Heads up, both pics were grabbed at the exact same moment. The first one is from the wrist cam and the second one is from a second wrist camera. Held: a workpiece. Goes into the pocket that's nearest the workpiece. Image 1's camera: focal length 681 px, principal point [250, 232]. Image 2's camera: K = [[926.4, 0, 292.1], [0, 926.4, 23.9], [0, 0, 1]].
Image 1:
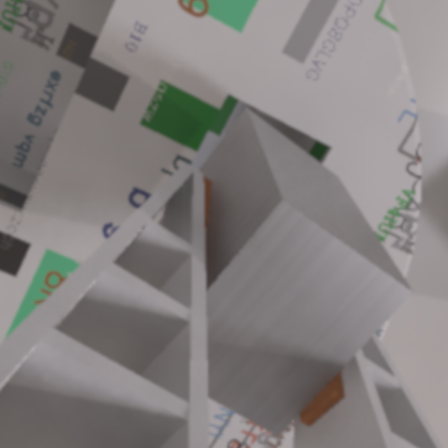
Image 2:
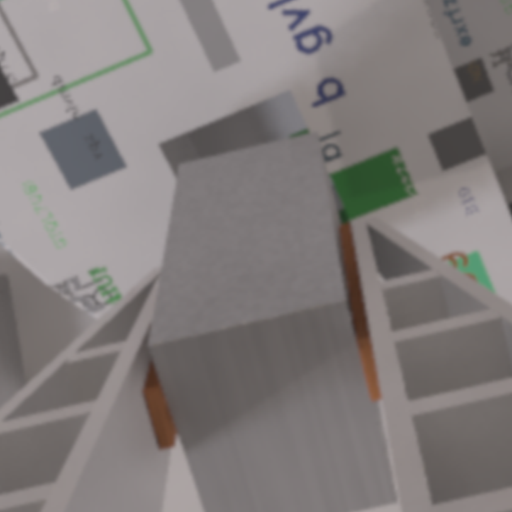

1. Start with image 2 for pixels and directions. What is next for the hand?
Twist the workpiece 9° counterclockwise, as seen from its back end. Shift the workpiece 1.5 mm left. Then slide it straight in.
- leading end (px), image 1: [246, 200]
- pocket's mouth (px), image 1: [245, 185]
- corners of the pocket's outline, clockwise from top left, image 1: [228, 93], [332, 147], [261, 266], [160, 221]
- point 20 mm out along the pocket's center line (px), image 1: [255, 222]
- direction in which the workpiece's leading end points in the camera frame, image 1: [-0.10, -0.41, 0.91]
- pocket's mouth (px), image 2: [259, 191]
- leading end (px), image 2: [269, 226]
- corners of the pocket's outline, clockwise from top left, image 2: [157, 143], [290, 89], [357, 237], [231, 287]
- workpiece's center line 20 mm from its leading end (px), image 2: [272, 296]
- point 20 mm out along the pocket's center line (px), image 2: [260, 251]
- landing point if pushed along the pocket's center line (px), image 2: [268, 191]
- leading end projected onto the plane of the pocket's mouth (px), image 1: [241, 179]
